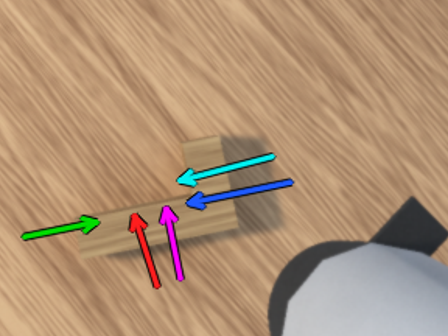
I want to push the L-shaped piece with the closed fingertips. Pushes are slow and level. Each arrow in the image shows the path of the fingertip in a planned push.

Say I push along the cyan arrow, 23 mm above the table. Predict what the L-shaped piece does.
It slides, and turns counterclockwise by about 15° (seen from above).
